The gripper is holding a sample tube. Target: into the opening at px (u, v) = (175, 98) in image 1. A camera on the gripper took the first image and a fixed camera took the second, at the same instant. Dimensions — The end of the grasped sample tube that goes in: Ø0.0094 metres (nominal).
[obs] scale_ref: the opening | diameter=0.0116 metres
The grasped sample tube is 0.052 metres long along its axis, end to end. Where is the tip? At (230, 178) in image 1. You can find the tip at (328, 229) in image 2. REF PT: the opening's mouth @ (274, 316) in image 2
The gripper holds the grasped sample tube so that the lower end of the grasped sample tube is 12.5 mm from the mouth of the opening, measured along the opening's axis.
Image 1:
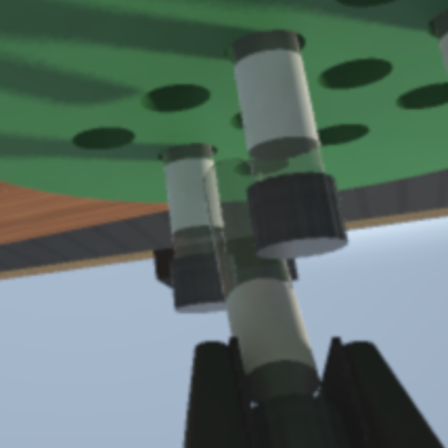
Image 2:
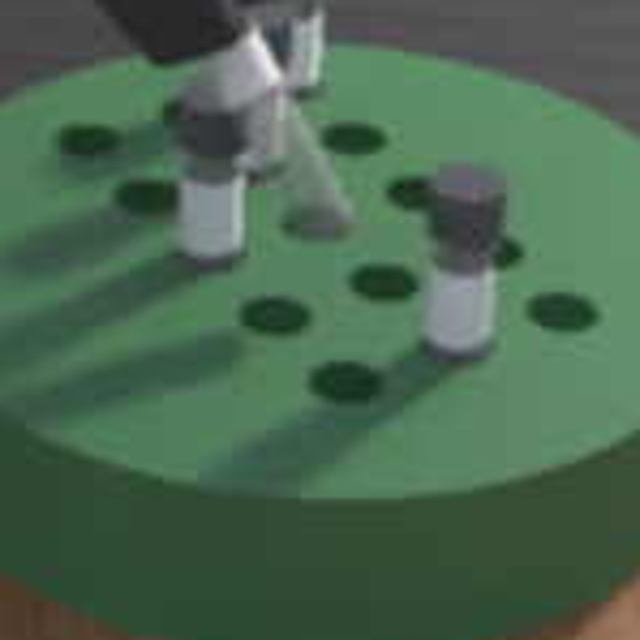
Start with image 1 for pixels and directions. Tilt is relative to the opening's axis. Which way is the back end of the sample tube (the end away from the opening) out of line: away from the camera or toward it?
Toward it
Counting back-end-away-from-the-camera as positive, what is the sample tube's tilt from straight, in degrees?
-32 degrees
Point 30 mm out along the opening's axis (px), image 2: (283, 145)
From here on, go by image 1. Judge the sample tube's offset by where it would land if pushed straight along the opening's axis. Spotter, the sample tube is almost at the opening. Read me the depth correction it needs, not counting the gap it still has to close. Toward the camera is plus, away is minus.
+6.2 mm
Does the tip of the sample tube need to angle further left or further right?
Further right
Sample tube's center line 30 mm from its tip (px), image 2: (238, 63)
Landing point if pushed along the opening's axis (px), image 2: (324, 298)
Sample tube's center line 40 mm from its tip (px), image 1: (284, 400)
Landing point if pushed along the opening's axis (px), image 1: (220, 107)
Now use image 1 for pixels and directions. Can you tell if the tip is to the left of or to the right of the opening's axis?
Right
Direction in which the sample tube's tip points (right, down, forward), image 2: [0.46, 0.87, 0.18]
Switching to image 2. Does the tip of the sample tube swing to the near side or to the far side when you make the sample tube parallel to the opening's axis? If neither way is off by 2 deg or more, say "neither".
Far side
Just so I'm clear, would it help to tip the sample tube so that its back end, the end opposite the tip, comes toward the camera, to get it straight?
Yes
